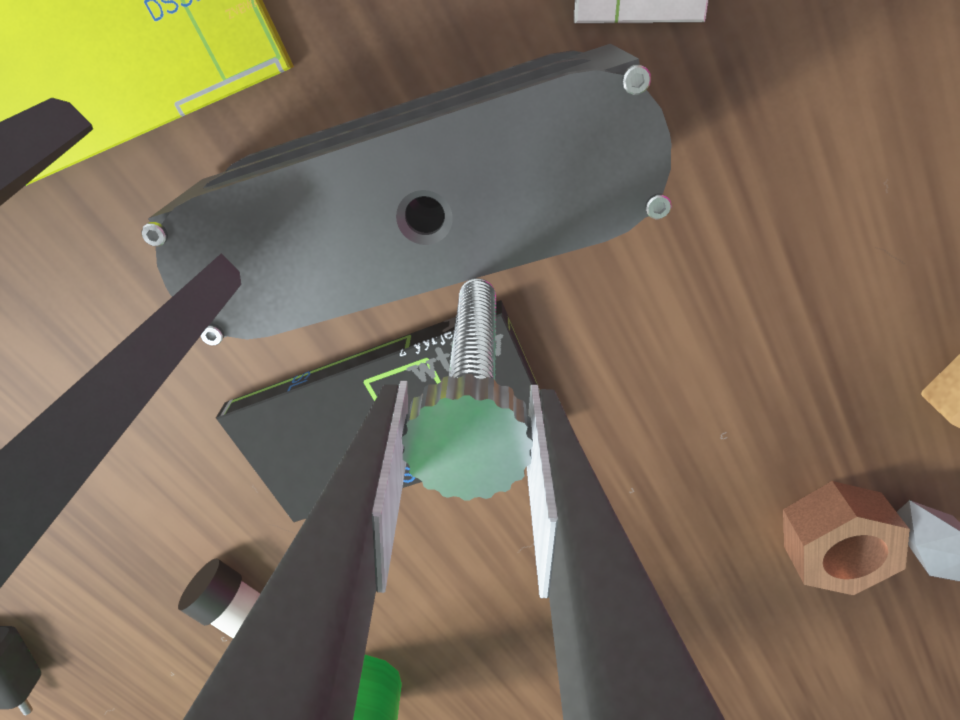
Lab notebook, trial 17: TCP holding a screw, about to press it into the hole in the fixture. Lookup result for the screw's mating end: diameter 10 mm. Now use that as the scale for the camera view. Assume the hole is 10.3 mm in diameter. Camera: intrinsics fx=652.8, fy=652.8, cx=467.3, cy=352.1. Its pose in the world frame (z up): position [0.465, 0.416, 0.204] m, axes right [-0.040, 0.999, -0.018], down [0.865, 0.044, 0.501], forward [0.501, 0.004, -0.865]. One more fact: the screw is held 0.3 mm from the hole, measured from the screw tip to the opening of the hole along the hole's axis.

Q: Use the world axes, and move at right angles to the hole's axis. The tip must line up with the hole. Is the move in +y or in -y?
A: -y
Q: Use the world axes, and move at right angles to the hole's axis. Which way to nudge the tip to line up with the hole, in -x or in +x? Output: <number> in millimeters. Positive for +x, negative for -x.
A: -20.3
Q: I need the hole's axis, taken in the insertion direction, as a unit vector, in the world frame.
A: [0.00, 0.00, -1.00]
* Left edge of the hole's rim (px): [404, 215]
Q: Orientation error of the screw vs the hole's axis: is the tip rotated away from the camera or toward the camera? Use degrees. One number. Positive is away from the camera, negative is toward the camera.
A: 0
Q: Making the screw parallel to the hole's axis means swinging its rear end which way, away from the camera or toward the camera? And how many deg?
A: 0 degrees
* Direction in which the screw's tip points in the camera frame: [0.04, -0.51, 0.86]
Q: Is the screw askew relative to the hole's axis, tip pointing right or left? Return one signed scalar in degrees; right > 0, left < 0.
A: 1
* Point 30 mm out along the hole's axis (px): [413, 263]
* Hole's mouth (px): [424, 218]
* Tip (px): [477, 294]
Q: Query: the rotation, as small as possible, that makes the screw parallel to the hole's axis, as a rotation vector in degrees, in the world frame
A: [-1, 0, 0]
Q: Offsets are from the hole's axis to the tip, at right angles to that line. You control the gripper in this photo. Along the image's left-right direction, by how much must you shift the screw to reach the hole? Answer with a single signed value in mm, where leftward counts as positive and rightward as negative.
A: +15.8 mm
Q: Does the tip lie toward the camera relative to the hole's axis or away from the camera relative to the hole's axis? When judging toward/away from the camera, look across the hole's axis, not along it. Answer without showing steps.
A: Away
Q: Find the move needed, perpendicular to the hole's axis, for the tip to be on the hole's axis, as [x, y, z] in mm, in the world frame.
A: [-20.3, -14.4, 0.0]
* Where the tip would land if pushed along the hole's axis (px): [477, 293]
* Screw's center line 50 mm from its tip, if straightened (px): [476, 399]
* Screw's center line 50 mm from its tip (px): [470, 400]
